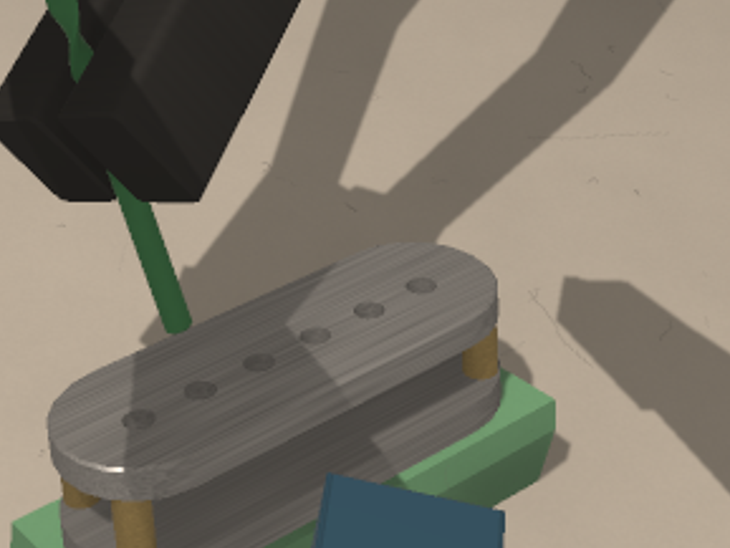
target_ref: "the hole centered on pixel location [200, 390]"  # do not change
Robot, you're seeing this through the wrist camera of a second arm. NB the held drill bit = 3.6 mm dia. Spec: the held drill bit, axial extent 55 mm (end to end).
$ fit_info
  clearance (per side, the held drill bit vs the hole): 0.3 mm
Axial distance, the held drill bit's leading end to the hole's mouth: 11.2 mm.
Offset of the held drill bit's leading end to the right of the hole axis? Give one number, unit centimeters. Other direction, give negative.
-0.17
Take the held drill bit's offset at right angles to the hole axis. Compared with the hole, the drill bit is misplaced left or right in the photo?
Left
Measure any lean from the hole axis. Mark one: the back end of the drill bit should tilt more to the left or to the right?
right
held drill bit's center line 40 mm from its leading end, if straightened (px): [148, 30]
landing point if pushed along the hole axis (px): [187, 404]
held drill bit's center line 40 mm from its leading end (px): [72, 32]
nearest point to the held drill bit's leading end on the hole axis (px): [192, 314]
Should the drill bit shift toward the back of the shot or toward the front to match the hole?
Toward the back
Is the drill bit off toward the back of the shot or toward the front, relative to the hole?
Toward the front
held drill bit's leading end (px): [179, 328]
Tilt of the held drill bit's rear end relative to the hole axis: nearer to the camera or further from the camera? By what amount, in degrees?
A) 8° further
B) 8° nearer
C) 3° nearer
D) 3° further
A
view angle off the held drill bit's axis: 67°
